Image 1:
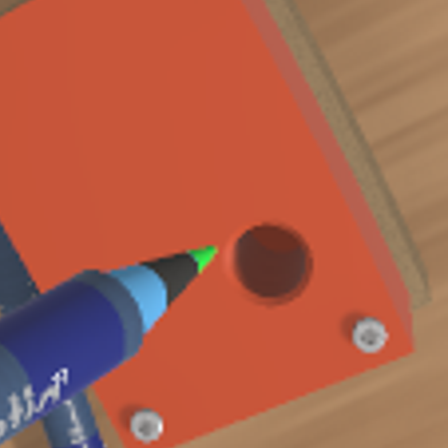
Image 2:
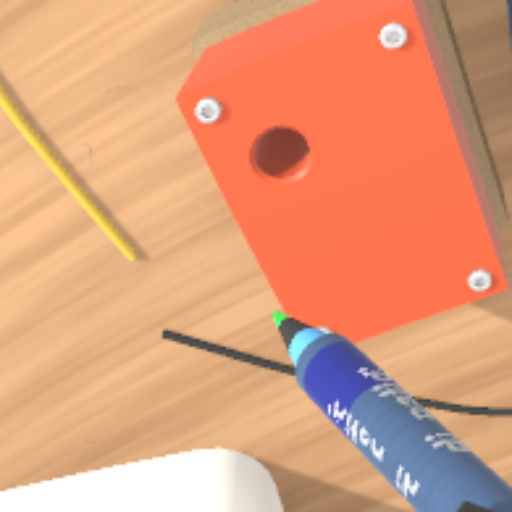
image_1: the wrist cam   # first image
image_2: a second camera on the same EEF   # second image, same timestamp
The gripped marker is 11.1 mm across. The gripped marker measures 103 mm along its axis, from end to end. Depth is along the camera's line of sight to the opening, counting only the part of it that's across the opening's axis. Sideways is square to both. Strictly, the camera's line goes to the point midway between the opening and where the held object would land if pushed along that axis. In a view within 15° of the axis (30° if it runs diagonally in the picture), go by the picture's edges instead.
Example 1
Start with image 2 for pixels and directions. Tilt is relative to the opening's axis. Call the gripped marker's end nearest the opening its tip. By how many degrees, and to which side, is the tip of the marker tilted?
25° to the left

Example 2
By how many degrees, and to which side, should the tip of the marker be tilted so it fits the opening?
25° to the right

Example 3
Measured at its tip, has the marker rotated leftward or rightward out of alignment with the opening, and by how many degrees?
Leftward, 25°

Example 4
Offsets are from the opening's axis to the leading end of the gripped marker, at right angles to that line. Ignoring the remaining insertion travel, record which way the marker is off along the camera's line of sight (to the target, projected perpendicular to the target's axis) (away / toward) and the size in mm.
Away, 11.6 mm

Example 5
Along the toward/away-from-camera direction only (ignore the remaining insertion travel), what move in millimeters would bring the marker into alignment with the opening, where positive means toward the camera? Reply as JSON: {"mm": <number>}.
{"mm": 11.6}

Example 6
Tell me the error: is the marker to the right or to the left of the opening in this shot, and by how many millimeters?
To the right, 5.4 millimeters

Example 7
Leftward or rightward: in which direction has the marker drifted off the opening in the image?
Rightward

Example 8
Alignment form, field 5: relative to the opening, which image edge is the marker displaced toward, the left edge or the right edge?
Right edge
